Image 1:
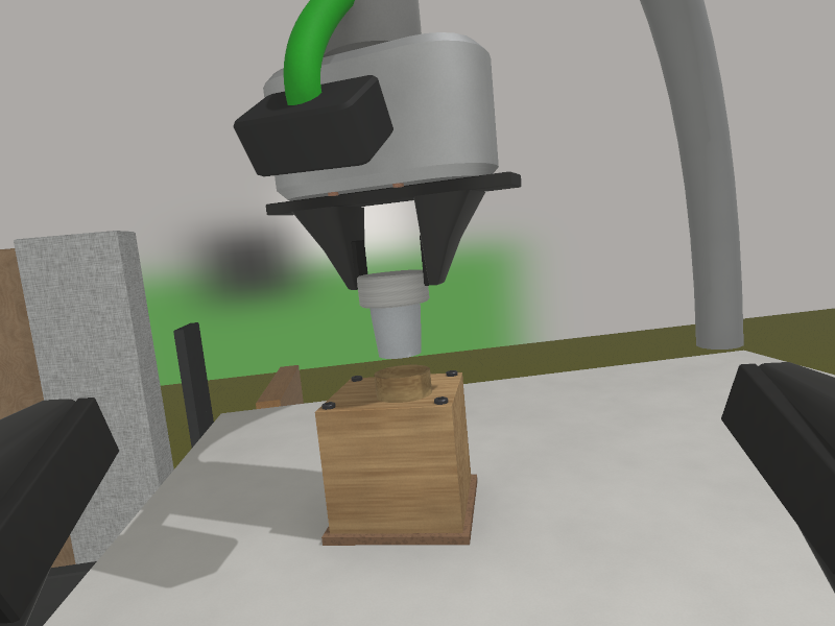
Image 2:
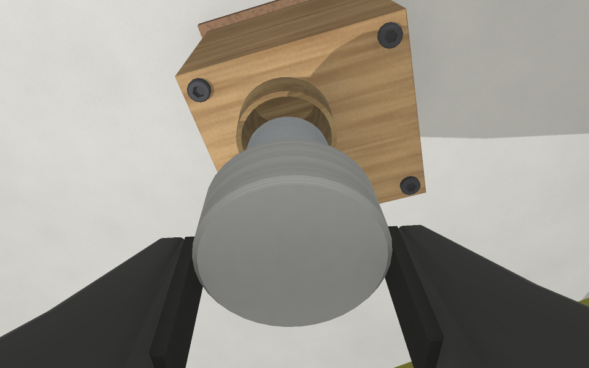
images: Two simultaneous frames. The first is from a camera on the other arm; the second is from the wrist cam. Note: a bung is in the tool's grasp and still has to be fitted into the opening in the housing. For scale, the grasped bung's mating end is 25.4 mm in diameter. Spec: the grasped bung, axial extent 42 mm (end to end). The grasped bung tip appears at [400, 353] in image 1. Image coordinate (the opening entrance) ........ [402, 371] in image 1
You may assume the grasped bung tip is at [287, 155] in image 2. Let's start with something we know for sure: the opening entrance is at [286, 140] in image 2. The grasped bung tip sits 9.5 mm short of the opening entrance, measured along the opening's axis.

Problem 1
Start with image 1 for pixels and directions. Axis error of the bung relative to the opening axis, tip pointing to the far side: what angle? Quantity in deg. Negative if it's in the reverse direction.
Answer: +0.5
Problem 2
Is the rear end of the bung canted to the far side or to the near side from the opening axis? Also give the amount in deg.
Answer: Near side, 0.5°
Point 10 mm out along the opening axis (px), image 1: [400, 352]
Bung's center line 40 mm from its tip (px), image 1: [392, 276]
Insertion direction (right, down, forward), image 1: [0.09, 0.99, 0.13]
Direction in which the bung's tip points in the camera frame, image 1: [0.09, 0.99, 0.14]
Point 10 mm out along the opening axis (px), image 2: [287, 156]
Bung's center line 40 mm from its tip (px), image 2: [292, 258]
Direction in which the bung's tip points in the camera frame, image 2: [-0.04, -0.53, 0.85]
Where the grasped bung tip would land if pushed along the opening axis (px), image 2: [286, 139]
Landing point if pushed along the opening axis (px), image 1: [401, 371]
